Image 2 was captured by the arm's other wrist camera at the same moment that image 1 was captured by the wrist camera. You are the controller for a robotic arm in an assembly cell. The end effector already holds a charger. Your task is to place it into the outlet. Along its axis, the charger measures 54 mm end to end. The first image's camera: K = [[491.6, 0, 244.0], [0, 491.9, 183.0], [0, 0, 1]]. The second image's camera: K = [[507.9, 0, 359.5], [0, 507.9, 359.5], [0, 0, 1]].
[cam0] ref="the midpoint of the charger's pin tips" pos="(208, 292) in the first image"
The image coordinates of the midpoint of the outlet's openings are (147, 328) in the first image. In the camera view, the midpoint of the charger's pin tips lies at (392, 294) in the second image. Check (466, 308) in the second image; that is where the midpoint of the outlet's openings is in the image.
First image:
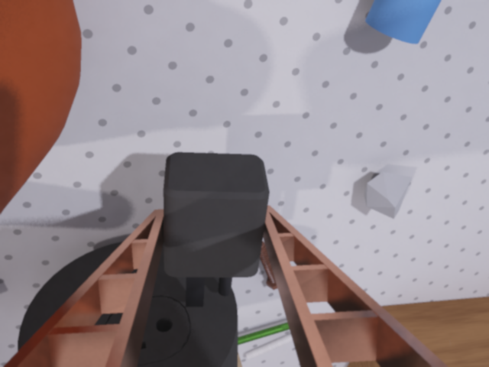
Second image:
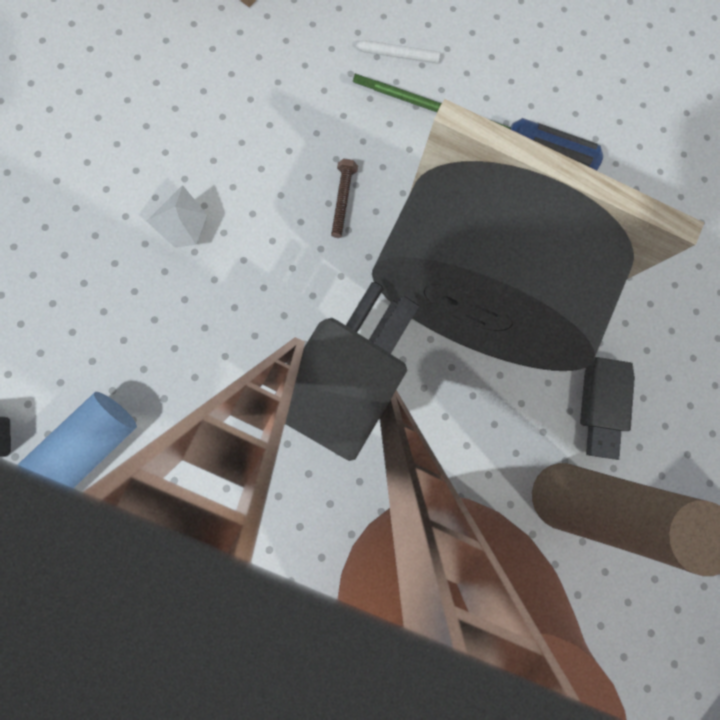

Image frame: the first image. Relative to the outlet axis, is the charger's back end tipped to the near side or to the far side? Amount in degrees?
2 degrees to the far side

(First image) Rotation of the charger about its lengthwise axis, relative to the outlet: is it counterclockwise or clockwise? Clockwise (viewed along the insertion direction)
Clockwise

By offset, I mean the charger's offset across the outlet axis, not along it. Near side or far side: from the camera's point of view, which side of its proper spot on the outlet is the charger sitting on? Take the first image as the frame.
Far side

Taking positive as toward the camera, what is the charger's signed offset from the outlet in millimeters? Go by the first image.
-8.1 mm

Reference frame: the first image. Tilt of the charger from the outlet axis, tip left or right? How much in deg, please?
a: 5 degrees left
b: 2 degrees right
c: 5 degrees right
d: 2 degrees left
a

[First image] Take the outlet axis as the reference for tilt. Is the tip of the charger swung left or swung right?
It's swung left.

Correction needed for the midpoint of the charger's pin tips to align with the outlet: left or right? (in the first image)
Left
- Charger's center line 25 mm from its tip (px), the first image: (211, 242)
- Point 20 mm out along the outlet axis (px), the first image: (140, 292)
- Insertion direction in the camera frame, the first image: [-0.01, 0.77, 0.63]
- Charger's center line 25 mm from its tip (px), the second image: (354, 358)
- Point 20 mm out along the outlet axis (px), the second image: (441, 364)
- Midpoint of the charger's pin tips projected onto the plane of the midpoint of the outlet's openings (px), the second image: (398, 282)
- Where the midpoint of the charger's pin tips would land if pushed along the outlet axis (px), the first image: (208, 299)

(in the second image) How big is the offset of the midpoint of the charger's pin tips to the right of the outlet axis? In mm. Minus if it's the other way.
-23.9

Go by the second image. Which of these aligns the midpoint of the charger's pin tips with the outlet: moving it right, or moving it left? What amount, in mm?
23.9 mm right
